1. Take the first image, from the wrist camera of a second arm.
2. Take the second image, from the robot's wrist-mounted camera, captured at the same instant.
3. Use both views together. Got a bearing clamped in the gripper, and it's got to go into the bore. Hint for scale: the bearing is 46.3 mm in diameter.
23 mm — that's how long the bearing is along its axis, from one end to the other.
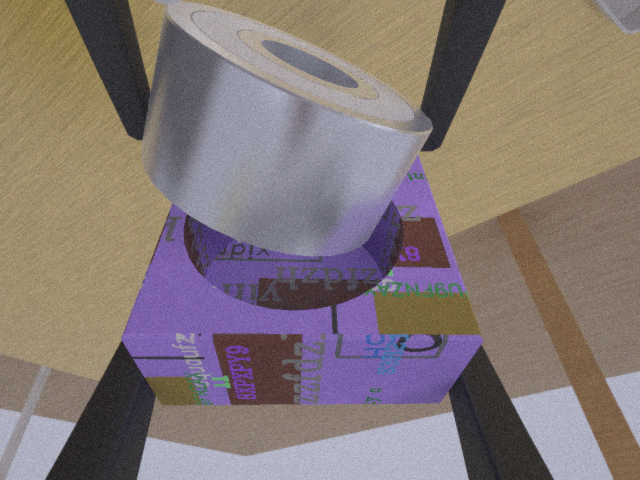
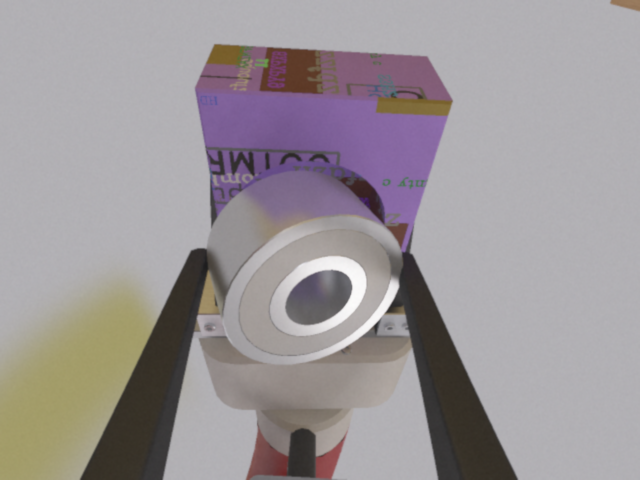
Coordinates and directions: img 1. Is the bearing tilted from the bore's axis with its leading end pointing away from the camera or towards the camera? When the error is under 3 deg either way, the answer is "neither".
towards

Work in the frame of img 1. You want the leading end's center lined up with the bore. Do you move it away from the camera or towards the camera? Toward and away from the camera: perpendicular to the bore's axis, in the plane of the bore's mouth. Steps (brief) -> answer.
Img 1: leading end at [268, 177], bore at [296, 219]
Img 2: leading end at [290, 245], bore at [309, 224]
Let g be the gap along the axis, d the offset away from img 1's camera, and s the offset to the right in img 1
s ≈ -5.5 mm
In img 1 it looks 8.1 mm out along the axis: 0.73 g + 0.68 d + 0.03 s = 8.1
In img 2 it looks 5.8 mm out along the axis: 0.69 g - 0.72 d - 0.01 s = 5.8
Solving: g = 9.9 mm, d = 1.5 mm
Answer: towards

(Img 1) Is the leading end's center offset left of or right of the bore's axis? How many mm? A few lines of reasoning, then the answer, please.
Leading end at [268, 177], bore at [296, 219]
Gap along the axis ≈ 9.9 mm
Pushed straight in, it lands at [270, 214]
Its miss has a component of 25.4 px left
Scale that way ≈ 4.65 px/mm
Offset = 25.4 / 4.65 = 5.5 mm
Answer: 5.5 mm left

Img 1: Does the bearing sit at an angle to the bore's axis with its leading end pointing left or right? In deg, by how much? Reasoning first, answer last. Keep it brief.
Leading end at [268, 177]
20 mm back along its center line: [305, 79]
If it were straight, that would be at [263, 77]
The difference has a component of 41.8 px right
At about 6.03 px/mm, that's 41.8 / 6.03 = 6.9 mm
Its tail end leans asin(6.9 / 20) = 20° that way, so its leading end points left
Answer: 20 deg left

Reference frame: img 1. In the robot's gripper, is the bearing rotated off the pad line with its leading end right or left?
left
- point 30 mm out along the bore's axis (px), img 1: [298, 82]
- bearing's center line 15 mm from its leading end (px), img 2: [308, 278]
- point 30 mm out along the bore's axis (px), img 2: [310, 307]
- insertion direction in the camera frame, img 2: [-0.04, -0.71, 0.70]
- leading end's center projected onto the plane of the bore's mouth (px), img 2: [291, 221]
